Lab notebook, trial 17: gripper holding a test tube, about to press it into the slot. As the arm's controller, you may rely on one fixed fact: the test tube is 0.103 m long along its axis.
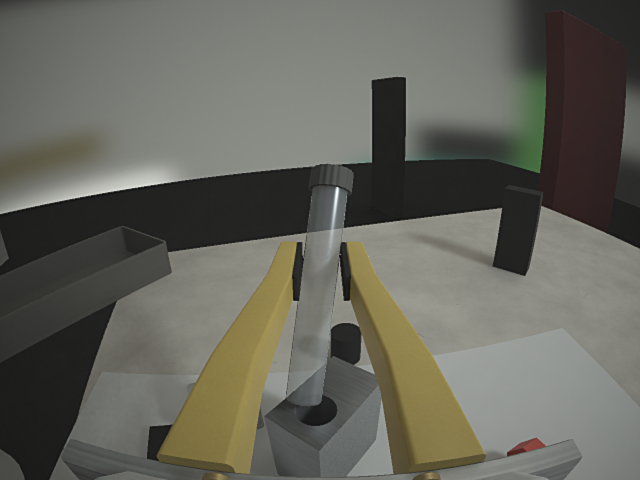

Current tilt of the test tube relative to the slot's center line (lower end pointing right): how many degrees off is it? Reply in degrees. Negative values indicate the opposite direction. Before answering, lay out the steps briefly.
Lower end at [303, 400]
50 mm back along its center line: [317, 288]
If it were straight, that would be at [295, 306]
The difference has a component of 24.0 px right
At about 2.56 px/mm, that's 24.0 / 2.56 = 9.4 mm
Its rear end leans asin(9.4 / 50) = 11° that way, so its lower end points left
=> -11
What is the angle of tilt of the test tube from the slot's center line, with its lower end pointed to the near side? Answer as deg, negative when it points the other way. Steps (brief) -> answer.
If it were straight, the test tube would be seen about 42° from end-on
It's seen about 72° from end-on
Its rear end leans 72 - 42 = 30° to the far side, so its lower end points to the near side
=> 30
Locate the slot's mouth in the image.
[315, 409]
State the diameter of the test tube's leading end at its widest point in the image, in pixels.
32 px
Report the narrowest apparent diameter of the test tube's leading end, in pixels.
9 px
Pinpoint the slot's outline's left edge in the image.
[294, 410]
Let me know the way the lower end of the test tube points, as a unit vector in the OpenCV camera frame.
[-0.13, 0.98, -0.15]
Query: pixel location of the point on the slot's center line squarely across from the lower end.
[315, 401]
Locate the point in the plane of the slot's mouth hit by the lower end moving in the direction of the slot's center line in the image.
[303, 409]
